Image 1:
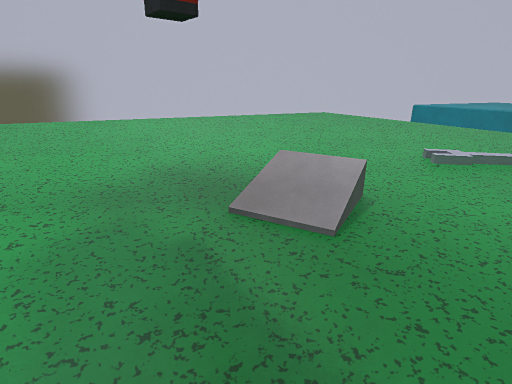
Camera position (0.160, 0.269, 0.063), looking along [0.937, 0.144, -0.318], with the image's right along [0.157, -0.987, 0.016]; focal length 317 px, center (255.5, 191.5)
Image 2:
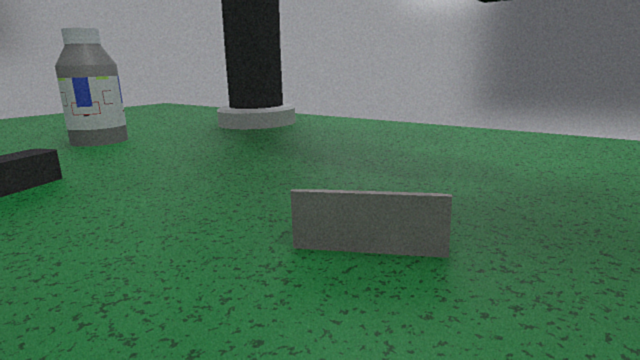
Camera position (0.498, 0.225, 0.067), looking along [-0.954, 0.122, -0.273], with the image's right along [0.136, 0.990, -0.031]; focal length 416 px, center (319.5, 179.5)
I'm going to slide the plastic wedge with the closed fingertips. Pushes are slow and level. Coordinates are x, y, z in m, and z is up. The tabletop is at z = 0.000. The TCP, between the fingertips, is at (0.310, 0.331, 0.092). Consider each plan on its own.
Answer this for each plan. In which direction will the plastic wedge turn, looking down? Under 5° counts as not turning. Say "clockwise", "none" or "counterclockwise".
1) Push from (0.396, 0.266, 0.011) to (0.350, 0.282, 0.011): counterclockwise
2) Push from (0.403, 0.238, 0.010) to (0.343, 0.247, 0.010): clockwise
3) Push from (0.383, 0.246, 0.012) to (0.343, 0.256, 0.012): clockwise
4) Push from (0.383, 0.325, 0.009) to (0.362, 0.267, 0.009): clockwise
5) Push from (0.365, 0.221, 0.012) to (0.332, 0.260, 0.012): clockwise
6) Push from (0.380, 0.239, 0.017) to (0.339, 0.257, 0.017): clockwise
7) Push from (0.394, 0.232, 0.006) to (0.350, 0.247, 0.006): clockwise
